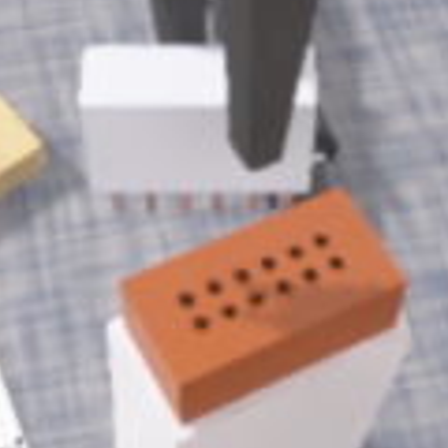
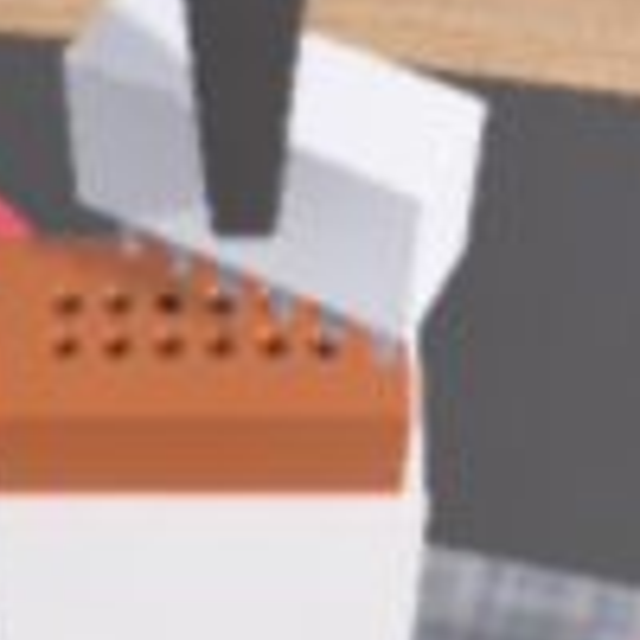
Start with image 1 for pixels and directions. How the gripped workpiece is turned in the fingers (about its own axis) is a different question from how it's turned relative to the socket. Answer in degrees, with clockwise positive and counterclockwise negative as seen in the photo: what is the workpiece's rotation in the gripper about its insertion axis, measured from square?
+28°

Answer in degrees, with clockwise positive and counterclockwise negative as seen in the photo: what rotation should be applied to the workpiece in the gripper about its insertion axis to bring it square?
-28°

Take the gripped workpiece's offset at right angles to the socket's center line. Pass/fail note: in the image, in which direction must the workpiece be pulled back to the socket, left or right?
Right

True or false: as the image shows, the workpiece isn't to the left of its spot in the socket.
False

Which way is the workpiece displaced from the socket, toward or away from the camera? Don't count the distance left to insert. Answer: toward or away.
away

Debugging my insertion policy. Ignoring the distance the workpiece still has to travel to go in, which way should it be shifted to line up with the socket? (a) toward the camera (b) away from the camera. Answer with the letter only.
a

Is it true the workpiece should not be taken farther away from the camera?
Yes

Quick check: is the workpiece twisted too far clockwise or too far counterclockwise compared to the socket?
clockwise

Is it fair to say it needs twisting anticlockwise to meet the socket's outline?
Yes
